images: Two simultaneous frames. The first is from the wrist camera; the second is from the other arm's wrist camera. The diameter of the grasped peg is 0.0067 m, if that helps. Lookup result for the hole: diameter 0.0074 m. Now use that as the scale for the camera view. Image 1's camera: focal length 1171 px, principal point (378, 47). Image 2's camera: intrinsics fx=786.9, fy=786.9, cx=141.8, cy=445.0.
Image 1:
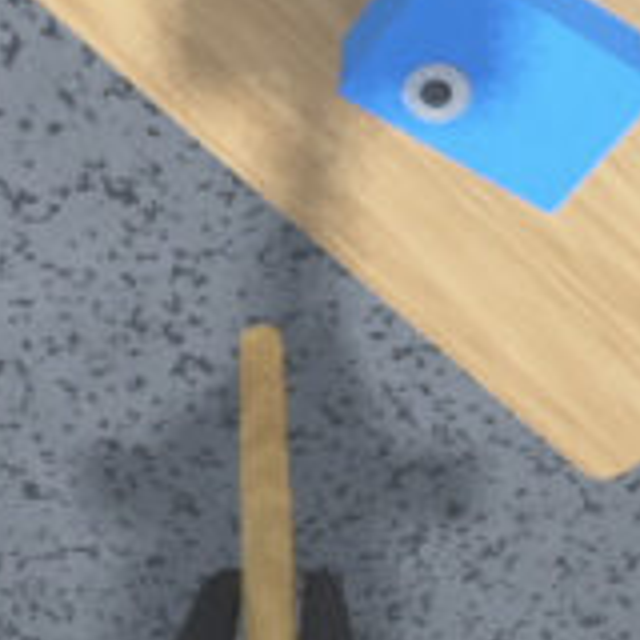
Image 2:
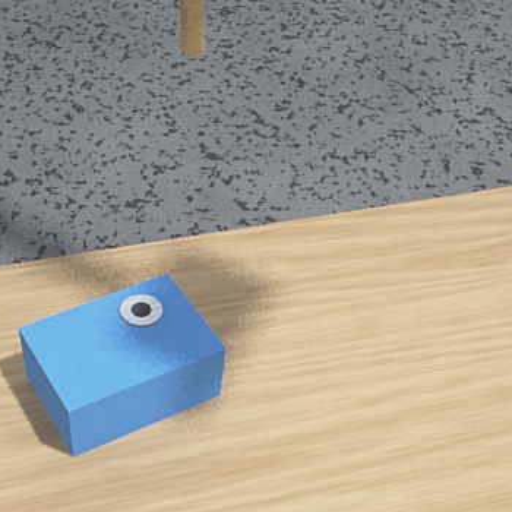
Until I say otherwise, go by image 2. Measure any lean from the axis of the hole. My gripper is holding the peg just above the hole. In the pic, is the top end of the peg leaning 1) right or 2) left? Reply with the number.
2
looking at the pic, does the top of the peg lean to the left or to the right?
left
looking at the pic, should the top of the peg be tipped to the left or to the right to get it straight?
right
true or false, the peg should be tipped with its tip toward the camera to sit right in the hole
true
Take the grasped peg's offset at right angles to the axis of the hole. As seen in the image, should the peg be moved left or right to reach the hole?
Left
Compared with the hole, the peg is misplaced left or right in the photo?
Right
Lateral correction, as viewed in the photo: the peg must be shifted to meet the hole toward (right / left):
Left
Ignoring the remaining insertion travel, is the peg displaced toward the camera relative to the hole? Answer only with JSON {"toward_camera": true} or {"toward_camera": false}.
{"toward_camera": false}
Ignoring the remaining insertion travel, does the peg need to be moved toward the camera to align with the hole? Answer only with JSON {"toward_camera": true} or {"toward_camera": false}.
{"toward_camera": true}
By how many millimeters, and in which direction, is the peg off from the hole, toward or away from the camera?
27.5 mm away from the camera
